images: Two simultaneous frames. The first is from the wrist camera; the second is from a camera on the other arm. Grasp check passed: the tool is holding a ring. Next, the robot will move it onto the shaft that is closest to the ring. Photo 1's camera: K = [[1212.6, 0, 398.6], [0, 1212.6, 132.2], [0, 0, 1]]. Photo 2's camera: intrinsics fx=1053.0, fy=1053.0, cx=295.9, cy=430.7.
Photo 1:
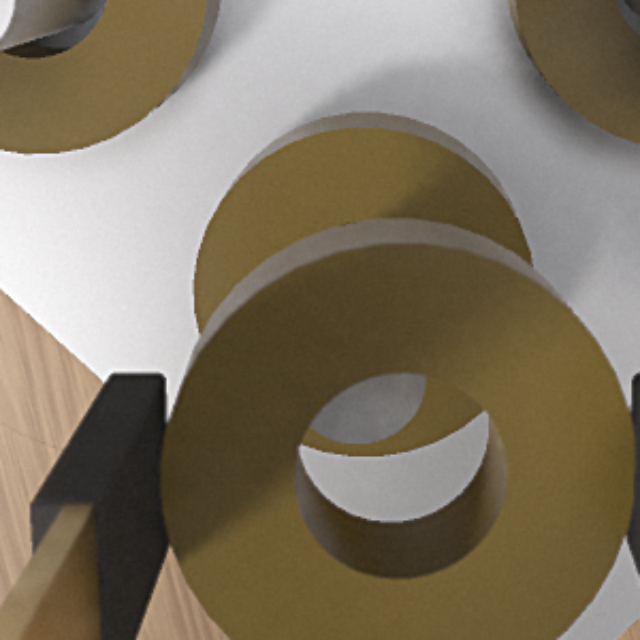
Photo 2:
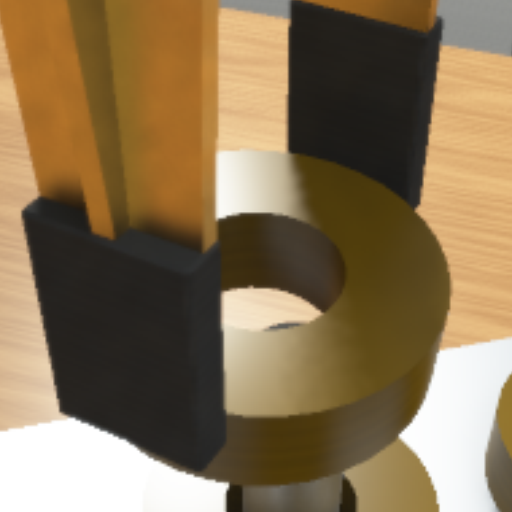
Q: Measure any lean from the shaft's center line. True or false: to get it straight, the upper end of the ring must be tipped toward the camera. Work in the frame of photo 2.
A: False

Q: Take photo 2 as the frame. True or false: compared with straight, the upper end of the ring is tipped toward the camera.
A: True

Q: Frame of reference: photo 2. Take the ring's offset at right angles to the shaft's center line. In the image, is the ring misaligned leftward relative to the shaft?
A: Yes

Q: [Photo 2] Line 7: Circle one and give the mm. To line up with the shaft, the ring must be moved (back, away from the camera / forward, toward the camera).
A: Back, away from the camera, 2 mm
